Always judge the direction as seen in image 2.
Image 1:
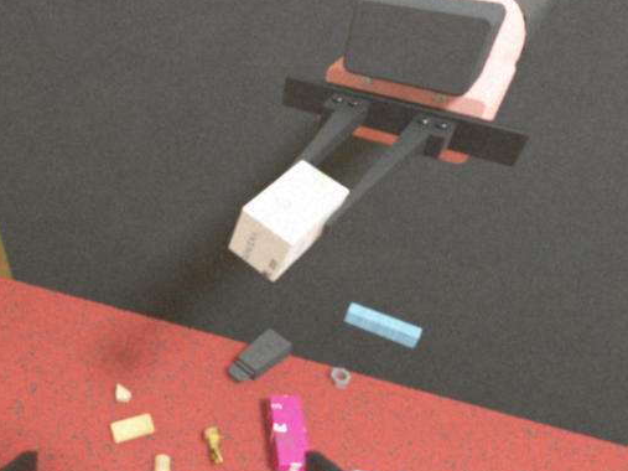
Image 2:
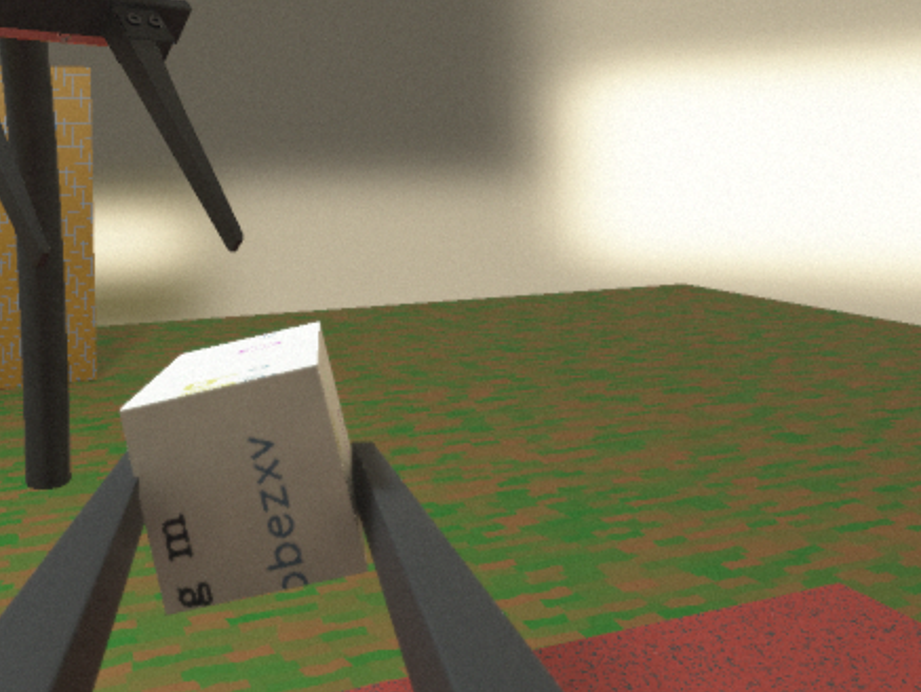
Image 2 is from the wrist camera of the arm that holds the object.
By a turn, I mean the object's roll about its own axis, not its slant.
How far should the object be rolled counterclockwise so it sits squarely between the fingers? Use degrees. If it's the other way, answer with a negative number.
-14
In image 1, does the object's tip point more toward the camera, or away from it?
Toward
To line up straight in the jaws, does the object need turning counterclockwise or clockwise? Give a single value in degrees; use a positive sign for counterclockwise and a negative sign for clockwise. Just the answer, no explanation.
-14
